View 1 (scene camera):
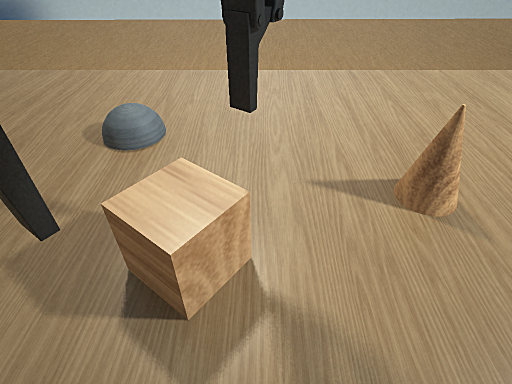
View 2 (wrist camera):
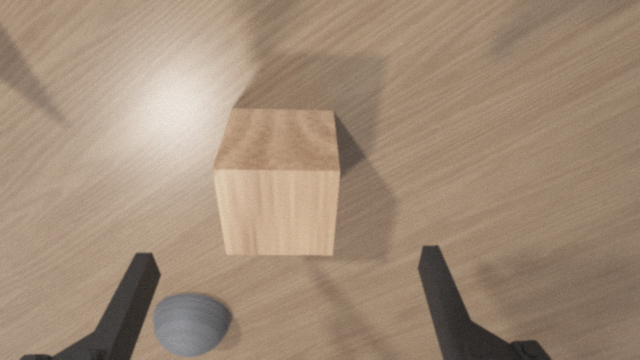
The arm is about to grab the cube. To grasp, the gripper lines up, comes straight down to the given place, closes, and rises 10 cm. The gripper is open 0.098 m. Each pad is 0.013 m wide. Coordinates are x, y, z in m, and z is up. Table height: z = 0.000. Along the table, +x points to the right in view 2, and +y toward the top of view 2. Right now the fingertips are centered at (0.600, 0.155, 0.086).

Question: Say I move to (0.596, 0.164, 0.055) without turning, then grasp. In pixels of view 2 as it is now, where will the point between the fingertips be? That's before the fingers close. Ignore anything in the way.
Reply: (282, 189)

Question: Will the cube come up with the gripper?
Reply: No

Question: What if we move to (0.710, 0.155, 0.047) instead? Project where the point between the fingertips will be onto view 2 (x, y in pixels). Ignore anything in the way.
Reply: (534, 189)

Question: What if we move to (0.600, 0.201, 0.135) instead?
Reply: (269, 305)

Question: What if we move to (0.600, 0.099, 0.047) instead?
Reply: (296, 271)

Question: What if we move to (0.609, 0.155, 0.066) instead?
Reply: (313, 222)

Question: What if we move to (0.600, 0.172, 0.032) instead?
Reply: (291, 144)

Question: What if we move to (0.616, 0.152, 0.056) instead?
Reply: (329, 210)

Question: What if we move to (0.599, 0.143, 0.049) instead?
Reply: (291, 216)
